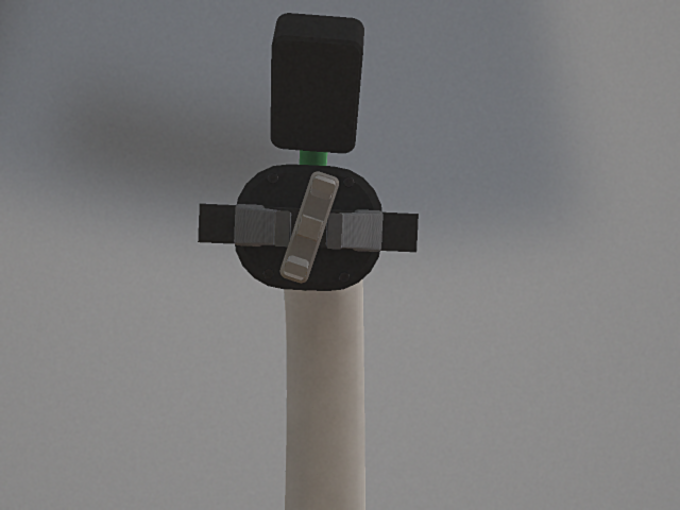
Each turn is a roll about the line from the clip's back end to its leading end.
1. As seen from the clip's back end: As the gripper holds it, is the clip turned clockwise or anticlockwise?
anticlockwise
